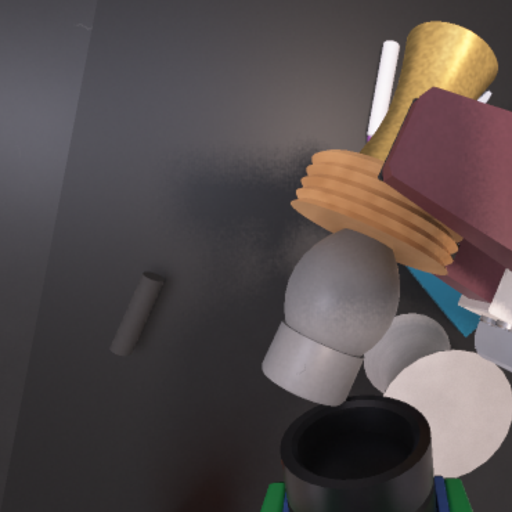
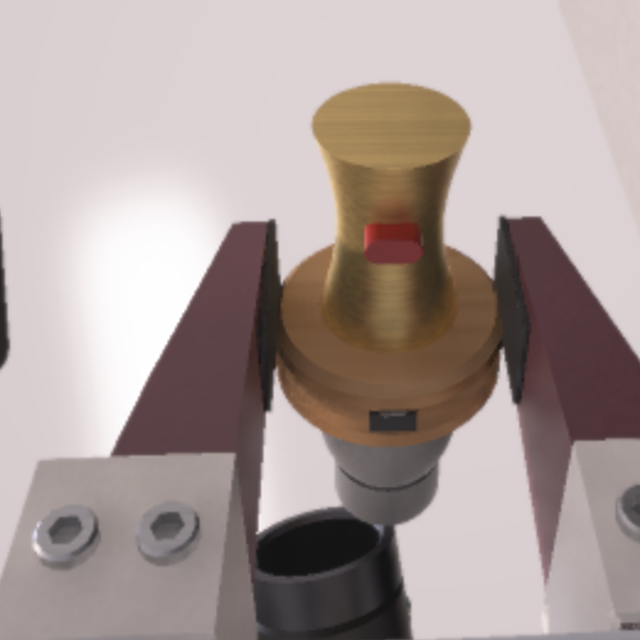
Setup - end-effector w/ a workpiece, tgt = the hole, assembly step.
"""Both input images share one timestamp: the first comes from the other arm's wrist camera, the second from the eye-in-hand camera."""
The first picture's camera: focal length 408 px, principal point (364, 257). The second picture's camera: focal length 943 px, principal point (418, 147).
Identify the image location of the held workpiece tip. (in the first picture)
(302, 384)
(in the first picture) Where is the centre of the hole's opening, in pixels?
(355, 433)
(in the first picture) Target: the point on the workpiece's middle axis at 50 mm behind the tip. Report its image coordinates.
(416, 135)
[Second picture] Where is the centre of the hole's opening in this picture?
(317, 541)
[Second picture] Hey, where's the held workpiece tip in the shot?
(386, 482)
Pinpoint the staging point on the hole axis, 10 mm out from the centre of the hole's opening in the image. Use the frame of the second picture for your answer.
(306, 475)
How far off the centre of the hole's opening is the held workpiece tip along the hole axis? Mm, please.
4.3 mm
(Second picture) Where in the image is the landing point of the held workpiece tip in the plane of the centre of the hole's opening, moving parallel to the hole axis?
(390, 508)
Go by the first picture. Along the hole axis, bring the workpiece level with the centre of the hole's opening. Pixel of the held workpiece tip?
(305, 406)
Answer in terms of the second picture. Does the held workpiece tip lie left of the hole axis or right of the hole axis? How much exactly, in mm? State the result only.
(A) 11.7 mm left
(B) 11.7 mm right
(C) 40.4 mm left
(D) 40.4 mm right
B
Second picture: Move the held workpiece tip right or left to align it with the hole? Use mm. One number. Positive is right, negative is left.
-11.7
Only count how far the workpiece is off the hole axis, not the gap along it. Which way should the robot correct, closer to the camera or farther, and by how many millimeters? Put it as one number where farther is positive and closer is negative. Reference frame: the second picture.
-5.9 mm
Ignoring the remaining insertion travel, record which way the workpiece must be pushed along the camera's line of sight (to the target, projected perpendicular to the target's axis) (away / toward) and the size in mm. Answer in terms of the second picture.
Toward, 5.9 mm
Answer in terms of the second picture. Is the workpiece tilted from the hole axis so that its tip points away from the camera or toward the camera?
Away
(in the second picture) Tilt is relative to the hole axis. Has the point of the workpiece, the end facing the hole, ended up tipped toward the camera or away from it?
Away from it
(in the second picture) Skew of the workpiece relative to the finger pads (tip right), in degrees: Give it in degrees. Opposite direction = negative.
0
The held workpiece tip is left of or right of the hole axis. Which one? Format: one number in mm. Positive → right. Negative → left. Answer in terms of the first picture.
-7.7
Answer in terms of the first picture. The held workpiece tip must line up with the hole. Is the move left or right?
Right
